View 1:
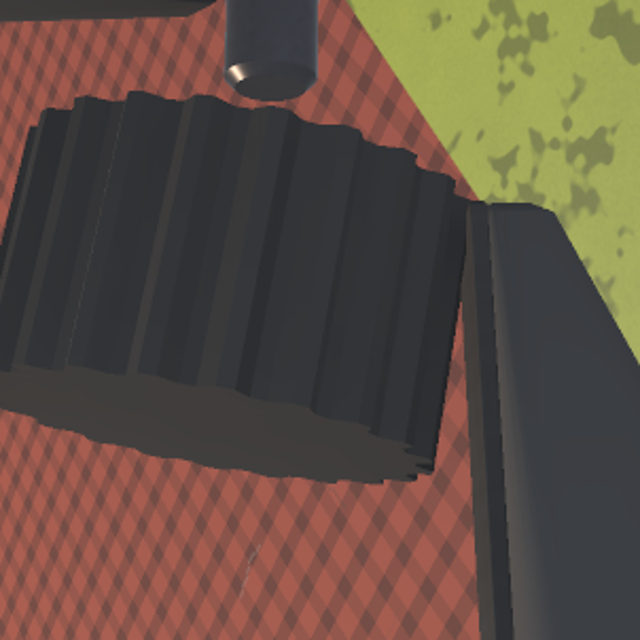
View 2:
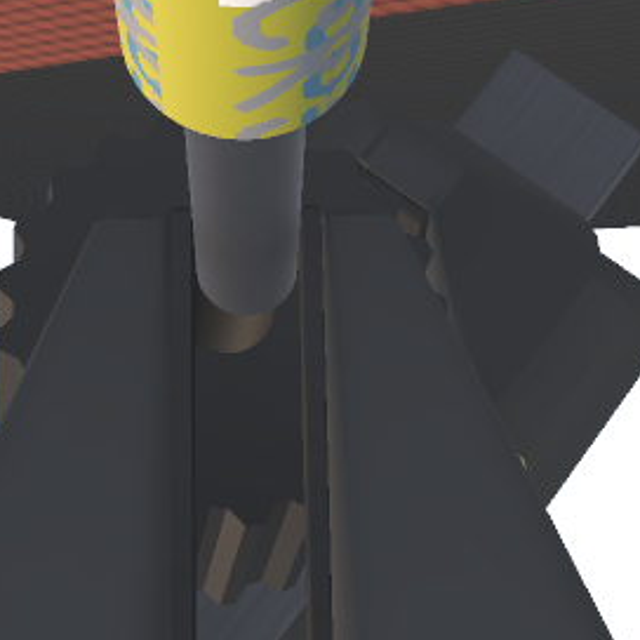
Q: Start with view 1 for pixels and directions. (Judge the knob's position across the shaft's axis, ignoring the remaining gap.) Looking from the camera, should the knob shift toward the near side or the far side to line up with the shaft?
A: Near side
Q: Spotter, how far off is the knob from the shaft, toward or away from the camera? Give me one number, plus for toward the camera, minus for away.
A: -1.1 mm
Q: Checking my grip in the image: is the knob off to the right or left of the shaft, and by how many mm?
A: Left, 1.2 mm
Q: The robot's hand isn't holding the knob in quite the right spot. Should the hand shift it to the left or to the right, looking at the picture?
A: It should shift it to the right.
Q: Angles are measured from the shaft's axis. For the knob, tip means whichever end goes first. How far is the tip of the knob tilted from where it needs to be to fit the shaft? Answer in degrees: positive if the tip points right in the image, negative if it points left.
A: +9°
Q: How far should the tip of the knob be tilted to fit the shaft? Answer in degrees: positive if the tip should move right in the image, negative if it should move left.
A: -9°
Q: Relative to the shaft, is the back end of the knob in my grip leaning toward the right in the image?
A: No
